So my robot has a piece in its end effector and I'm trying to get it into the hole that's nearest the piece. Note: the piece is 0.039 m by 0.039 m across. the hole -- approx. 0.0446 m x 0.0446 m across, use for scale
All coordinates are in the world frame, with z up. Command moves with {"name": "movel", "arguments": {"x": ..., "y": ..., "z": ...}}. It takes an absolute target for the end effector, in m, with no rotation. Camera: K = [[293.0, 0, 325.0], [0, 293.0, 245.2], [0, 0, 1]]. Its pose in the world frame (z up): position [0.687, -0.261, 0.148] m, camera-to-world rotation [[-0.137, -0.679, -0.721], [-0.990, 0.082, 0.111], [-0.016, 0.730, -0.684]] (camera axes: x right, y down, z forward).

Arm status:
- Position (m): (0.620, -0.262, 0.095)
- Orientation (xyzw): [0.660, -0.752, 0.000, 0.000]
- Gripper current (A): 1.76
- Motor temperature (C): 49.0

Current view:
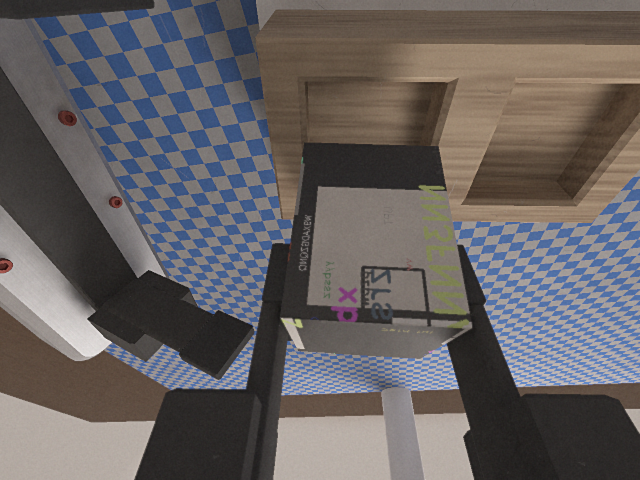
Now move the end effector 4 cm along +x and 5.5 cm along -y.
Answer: {"name": "movel", "arguments": {"x": 0.660, "y": -0.317, "z": 0.095}}
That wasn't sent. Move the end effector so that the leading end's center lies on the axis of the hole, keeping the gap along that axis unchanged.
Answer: {"name": "movel", "arguments": {"x": 0.627, "y": -0.265, "z": 0.095}}
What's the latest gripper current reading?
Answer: 1.76 A
